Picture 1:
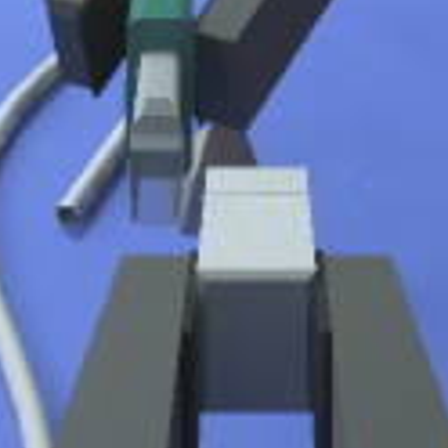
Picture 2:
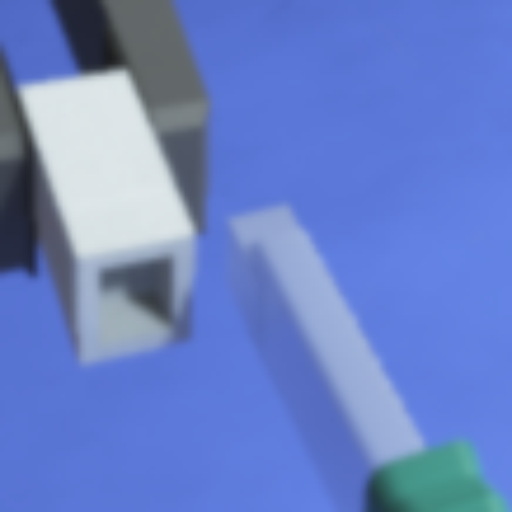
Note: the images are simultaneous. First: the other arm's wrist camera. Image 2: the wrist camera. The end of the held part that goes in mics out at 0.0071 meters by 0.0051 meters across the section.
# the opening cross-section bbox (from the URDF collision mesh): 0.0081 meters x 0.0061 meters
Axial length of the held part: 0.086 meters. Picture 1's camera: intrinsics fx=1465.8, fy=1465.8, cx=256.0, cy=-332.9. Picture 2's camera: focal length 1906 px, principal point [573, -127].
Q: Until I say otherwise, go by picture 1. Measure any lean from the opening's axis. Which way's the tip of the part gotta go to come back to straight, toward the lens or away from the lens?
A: Away
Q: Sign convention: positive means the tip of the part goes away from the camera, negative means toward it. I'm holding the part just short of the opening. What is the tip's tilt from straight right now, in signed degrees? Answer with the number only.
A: -2
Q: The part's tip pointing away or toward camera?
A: toward
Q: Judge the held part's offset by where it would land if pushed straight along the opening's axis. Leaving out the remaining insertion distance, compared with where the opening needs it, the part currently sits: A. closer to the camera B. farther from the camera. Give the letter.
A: A
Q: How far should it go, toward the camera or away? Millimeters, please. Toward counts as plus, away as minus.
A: -3 mm
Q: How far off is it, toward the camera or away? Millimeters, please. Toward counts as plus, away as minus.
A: +3 mm
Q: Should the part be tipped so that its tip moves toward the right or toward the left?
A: Its tip should move toward the left.
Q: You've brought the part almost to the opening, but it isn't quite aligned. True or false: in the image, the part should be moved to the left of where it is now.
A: False
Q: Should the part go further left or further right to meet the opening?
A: right
